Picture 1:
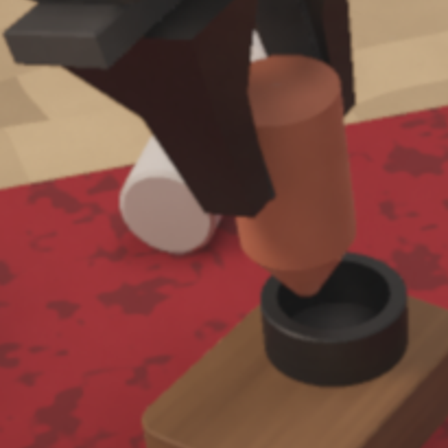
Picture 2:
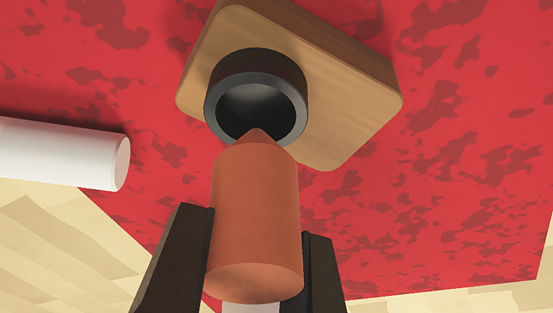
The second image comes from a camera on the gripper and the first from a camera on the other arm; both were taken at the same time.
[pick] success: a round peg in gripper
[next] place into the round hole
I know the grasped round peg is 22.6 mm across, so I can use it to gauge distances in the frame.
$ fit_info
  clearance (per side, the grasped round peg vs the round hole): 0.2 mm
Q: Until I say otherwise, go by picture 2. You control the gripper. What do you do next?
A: Swing the round peg's back end 3° to the left and 3° toward the viewer, pivoting on its leading end. Move the round peg 0.6 mm to the left and 5.2 mm toward the viewer. Then push it straight in.
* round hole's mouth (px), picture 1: (333,293)
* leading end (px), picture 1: (306,288)
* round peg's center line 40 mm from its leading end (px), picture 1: (281,115)
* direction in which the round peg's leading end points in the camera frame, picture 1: [0.06, 0.67, 0.74]
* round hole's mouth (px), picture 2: (255,116)
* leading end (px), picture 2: (256,133)
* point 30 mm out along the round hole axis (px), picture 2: (247,202)
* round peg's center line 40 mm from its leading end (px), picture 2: (252,262)
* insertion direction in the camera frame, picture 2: [0.03, -0.73, 0.68]
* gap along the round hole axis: 1.5 mm
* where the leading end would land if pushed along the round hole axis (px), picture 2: (256,130)
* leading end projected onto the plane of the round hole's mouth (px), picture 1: (307,294)
